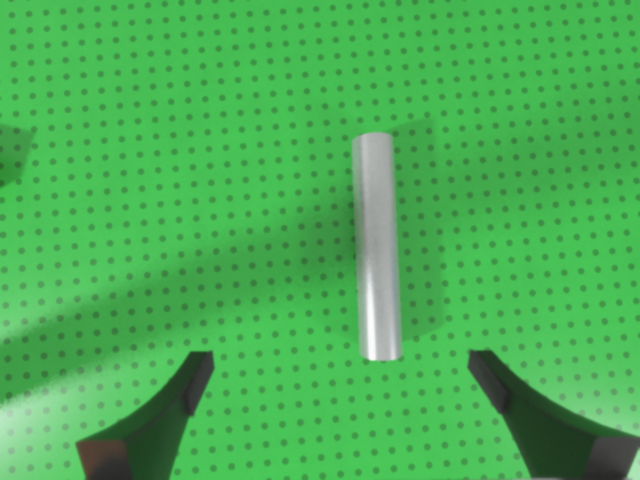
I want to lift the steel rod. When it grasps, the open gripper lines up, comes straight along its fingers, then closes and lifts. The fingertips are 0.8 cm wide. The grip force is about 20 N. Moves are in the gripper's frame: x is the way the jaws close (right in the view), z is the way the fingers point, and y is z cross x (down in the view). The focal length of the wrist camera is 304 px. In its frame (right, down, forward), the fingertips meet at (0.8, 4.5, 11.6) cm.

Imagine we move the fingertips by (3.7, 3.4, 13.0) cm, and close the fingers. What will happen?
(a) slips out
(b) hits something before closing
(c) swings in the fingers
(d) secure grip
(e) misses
c

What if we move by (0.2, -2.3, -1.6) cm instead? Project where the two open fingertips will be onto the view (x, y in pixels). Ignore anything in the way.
(197, 331) and (509, 330)

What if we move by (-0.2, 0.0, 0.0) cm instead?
(209, 359) and (463, 358)
